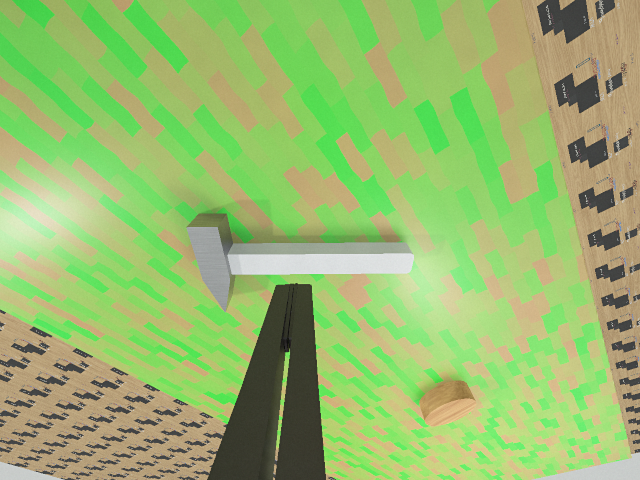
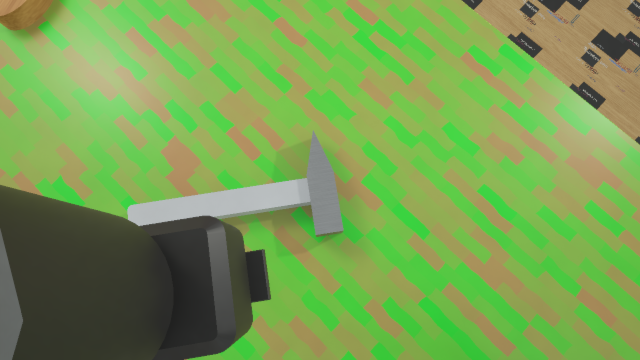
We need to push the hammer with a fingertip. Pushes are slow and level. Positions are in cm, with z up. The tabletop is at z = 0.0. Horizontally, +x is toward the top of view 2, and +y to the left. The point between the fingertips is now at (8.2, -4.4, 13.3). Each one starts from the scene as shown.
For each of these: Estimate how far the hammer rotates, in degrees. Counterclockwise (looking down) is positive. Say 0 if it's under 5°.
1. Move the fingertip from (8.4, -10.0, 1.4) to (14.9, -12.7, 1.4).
19
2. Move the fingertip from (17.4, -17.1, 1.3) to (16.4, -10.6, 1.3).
0
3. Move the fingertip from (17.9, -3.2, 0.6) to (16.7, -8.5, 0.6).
14
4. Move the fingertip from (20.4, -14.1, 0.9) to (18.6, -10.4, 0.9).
26
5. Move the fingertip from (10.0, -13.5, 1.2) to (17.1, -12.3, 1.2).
18
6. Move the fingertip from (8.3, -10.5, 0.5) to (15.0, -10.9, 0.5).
7
